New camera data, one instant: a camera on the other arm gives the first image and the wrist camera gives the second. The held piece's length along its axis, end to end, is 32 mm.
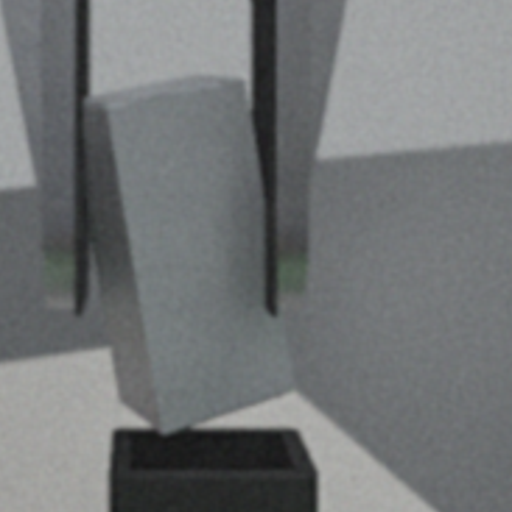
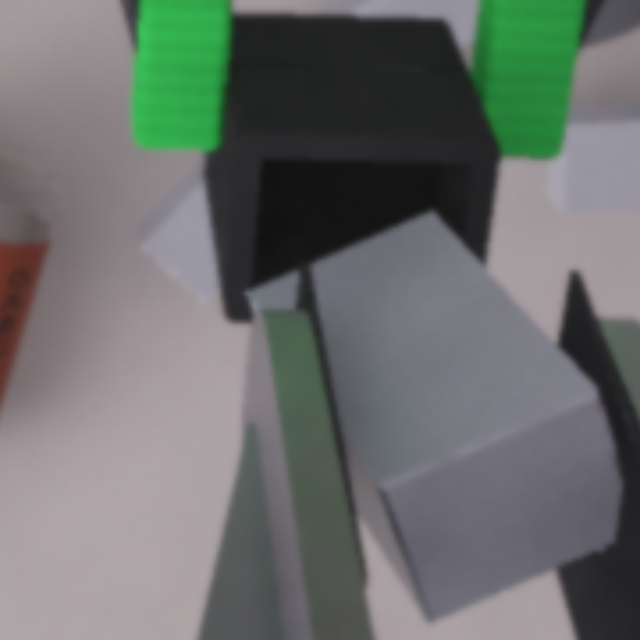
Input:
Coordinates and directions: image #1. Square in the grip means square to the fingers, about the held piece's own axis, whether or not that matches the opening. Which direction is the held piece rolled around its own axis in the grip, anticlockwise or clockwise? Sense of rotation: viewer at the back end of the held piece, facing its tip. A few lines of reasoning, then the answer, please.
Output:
Across its tip, its midline runs from (140, 421) to (267, 379)
Square in the fingers, that would run from (134, 410) to (276, 388)
So it's rolled about 23° anticlockwise
Answer: anticlockwise
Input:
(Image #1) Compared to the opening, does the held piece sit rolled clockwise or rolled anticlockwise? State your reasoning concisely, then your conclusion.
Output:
Across its tip, its midline runs from (140, 421) to (267, 379)
Matched to the opening, that would run from (134, 411) to (276, 387)
So it's rolled about 23° anticlockwise
Answer: anticlockwise
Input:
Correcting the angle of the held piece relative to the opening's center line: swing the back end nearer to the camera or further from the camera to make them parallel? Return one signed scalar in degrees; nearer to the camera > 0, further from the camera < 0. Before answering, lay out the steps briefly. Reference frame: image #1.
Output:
If it were straight, the held piece would be seen about 75° from end-on
It's seen about 69° from end-on
Its back end leans 75 - 69 = 6° nearer to the camera, so its tip points further from the camera
Answer: -6
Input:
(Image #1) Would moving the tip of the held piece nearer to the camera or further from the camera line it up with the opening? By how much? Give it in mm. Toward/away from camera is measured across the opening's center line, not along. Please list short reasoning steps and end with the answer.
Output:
Image #1: tip at (205, 399), opening at (209, 450)
Image #2: tip at (361, 312), opening at (359, 233)
Let g be the gap along the axis, d the offset away from image #1's camera, and s the offset to the right in image #1
s ≈ -0.4 mm
In image #1 it looks 4.9 mm out along the axis: 0.95 g + 0.3 d = 4.9
In image #2 it looks 5.5 mm out along the axis: 0.46 g + 0.82 d - 0.33 s = 5.5
Solving: g = 3.8 mm, d = 4.4 mm
Answer: 4.4 mm nearer
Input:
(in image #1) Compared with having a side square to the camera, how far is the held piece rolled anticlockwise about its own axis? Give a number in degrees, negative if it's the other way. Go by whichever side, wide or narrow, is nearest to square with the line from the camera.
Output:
23
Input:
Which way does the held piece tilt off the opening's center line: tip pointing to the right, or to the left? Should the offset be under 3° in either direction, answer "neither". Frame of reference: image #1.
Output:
right
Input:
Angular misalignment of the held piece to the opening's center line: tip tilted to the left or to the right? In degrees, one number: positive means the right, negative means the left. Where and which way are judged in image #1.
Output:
9
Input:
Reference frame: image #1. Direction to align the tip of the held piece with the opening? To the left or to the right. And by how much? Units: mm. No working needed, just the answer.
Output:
0.4 mm right
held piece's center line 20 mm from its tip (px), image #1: (173, 205)
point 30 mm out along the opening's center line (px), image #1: (209, 138)
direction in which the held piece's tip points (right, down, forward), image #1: [0.16, 0.98, 0.09]
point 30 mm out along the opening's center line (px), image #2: (417, 448)
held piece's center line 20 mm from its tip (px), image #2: (450, 429)
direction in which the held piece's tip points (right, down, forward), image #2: [-0.18, -0.41, 0.90]
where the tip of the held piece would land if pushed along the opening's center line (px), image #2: (355, 289)
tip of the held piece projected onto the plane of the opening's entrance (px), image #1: (205, 436)
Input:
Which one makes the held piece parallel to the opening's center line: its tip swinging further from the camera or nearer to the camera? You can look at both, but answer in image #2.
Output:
nearer
